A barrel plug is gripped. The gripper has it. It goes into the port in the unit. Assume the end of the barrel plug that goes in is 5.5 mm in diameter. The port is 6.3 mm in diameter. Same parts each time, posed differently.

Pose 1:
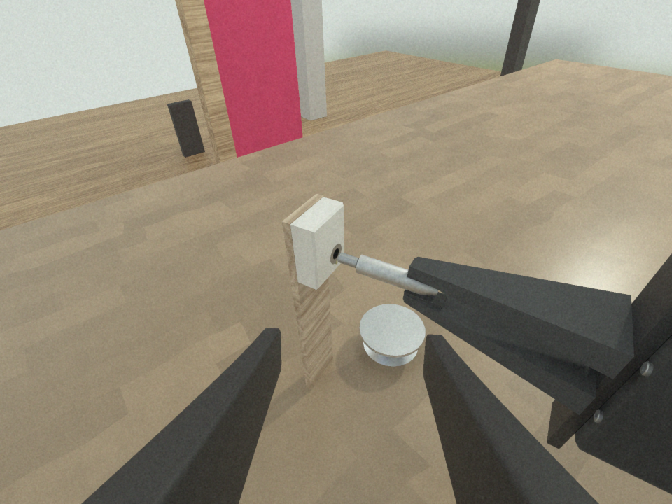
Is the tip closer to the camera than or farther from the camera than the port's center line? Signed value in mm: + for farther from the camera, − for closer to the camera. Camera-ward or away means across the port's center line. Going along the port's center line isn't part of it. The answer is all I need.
-6.2

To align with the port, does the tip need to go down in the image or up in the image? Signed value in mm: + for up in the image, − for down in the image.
1.0

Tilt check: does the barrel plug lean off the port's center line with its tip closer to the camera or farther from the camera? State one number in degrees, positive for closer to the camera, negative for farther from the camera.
11

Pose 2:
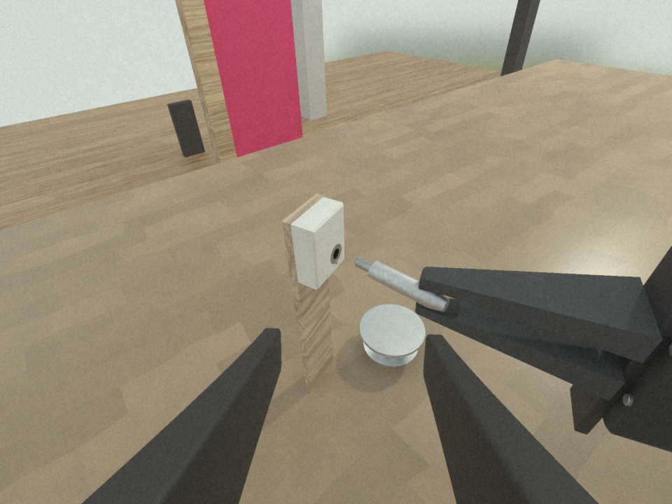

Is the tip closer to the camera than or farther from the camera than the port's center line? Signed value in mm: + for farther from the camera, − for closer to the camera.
3.6

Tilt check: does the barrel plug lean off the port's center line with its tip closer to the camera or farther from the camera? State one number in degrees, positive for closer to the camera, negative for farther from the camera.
-6

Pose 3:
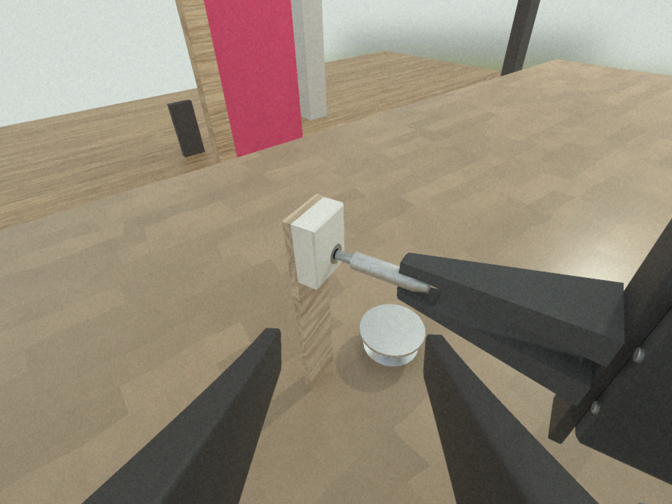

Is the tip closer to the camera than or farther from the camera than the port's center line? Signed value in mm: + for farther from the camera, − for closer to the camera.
0.0

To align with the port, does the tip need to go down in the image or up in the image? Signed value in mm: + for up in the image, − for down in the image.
0.0

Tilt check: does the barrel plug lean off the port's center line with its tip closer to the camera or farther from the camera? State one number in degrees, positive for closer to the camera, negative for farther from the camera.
0
